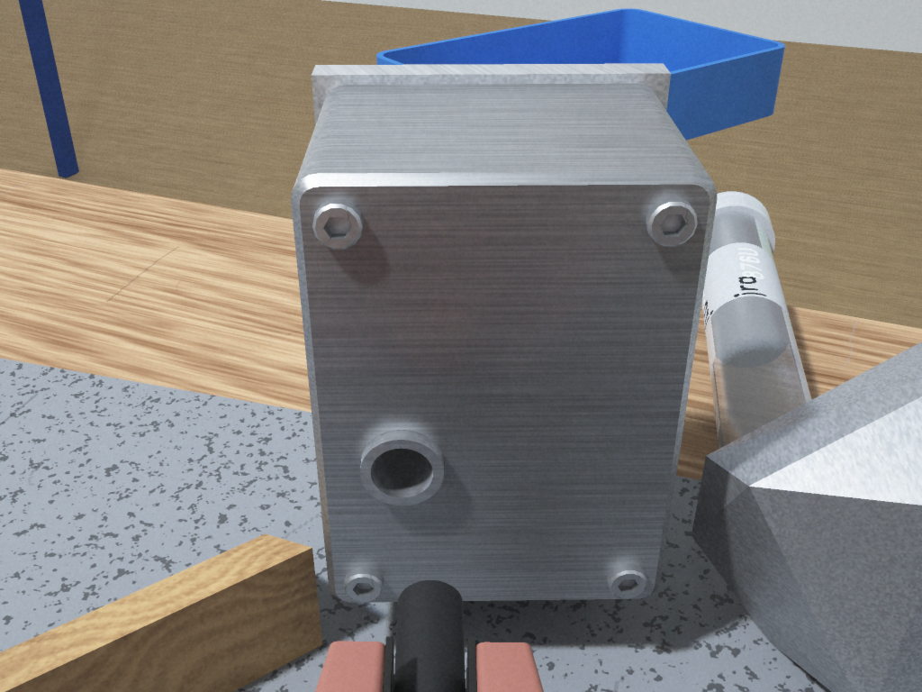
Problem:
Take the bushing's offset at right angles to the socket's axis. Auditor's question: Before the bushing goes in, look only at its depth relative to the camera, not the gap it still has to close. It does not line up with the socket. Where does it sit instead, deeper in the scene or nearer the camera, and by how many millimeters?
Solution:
Deeper in the scene, 5.4 mm
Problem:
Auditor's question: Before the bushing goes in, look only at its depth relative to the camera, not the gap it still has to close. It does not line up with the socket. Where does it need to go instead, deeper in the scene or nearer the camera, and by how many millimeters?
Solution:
Nearer the camera, 5.4 mm
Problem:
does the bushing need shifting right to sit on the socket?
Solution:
no
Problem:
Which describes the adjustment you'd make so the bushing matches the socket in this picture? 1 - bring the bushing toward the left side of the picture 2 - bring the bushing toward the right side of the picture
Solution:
1
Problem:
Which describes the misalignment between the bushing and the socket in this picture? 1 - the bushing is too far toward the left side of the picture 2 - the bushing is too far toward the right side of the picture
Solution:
2
